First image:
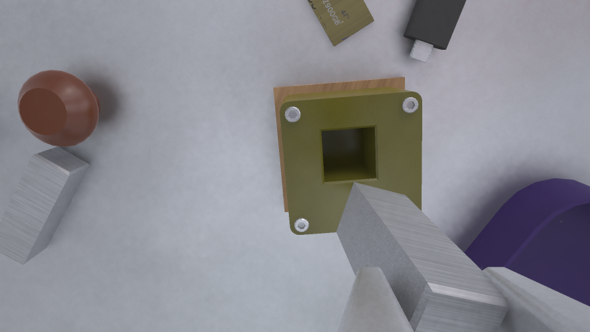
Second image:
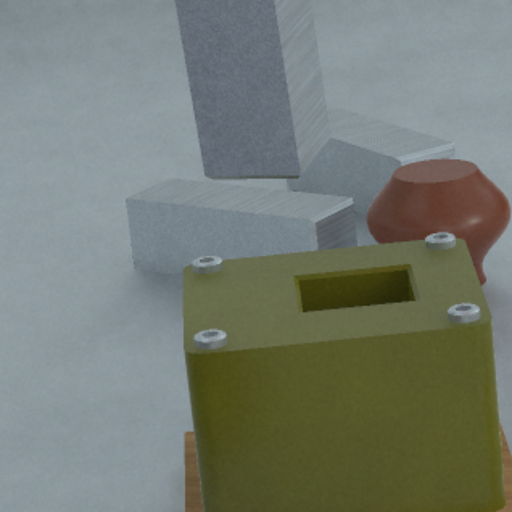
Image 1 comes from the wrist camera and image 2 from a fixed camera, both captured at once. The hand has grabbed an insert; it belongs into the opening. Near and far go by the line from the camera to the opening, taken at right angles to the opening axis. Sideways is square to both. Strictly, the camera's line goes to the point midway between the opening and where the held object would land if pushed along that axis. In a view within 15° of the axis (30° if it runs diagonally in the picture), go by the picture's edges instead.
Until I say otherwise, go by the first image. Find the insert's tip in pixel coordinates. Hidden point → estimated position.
[369, 212]
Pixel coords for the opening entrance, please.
[349, 155]
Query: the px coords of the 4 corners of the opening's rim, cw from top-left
[321, 131], [375, 127], [376, 178], [324, 182]
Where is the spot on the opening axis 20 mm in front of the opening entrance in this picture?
[356, 167]
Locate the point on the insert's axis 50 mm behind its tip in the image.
[427, 295]
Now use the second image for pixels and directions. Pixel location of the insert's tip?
[269, 162]
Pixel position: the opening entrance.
[355, 287]
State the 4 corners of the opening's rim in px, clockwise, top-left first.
[298, 276], [406, 265], [416, 299], [303, 310]
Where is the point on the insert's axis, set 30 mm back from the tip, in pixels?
[247, 20]
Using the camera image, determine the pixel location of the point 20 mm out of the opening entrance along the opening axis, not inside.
[347, 195]
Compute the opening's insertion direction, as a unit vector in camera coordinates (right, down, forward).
[0.07, 0.92, 0.38]
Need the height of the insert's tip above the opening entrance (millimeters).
29.5 mm
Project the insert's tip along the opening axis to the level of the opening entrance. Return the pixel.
[284, 299]
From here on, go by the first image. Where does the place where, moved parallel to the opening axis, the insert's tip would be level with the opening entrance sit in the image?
[357, 187]
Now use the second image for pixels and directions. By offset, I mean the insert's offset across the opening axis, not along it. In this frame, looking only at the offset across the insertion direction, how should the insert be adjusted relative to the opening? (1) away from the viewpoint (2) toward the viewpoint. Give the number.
1
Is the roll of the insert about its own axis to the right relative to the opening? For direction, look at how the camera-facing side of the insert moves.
No
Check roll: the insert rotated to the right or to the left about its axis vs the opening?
Left
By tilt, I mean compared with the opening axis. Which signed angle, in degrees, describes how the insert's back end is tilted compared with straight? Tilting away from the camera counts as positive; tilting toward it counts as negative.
-5.3°
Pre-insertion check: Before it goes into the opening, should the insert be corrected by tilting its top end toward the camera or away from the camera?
Its top end should be tilted 5.3° away from the camera.
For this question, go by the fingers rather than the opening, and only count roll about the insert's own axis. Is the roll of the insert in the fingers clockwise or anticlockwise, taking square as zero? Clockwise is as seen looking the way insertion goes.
Clockwise
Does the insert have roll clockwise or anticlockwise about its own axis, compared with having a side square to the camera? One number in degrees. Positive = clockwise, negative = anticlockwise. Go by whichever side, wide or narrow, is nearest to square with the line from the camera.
21.5
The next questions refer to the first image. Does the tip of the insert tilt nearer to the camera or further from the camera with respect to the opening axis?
Nearer
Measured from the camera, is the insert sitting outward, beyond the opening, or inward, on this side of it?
Outward
